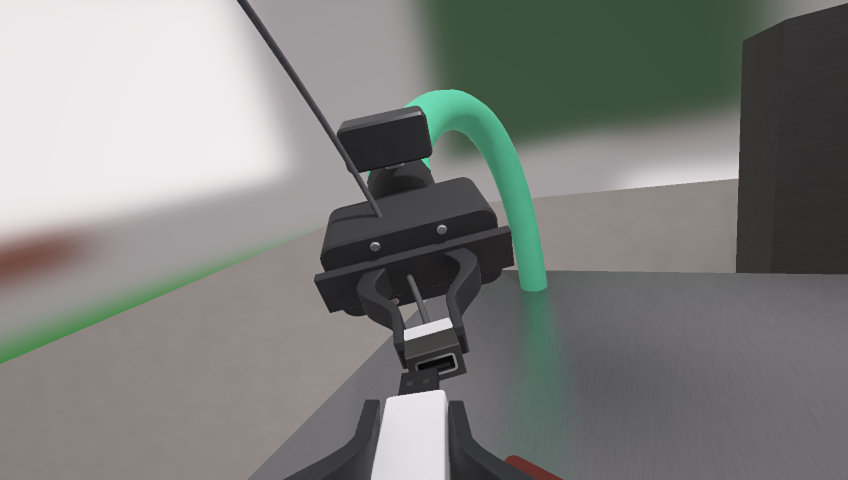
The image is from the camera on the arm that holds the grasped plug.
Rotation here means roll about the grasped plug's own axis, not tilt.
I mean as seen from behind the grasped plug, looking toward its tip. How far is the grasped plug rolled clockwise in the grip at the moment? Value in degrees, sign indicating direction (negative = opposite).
-14
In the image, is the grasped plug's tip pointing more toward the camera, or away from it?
away
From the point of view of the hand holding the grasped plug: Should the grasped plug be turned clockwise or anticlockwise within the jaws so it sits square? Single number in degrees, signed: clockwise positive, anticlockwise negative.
14
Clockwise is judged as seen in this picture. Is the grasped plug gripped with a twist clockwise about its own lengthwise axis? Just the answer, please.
no
